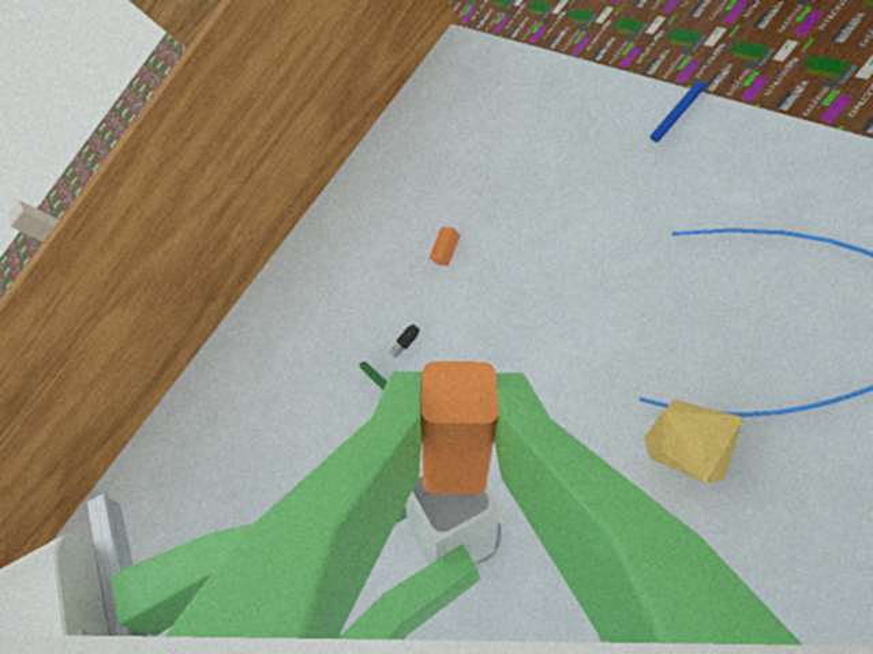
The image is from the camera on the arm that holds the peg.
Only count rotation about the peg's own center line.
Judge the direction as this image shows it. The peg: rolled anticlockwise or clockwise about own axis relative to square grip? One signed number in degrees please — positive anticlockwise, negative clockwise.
0
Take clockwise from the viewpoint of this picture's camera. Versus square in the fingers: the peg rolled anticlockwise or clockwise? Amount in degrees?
0°
